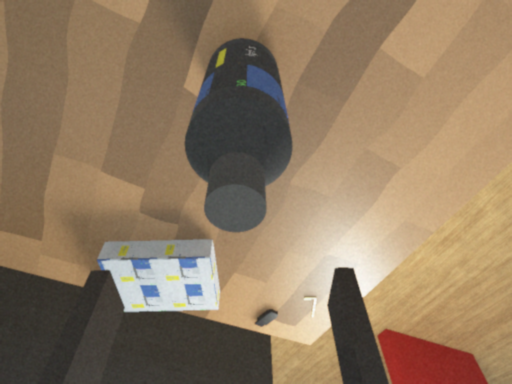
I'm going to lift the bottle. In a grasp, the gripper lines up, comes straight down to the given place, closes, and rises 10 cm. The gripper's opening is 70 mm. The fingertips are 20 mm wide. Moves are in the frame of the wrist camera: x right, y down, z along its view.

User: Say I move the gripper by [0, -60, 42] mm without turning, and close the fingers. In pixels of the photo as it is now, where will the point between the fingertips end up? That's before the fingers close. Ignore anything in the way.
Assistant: [232, 128]

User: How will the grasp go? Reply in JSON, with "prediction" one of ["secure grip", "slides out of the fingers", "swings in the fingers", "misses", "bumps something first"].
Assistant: {"prediction": "misses"}
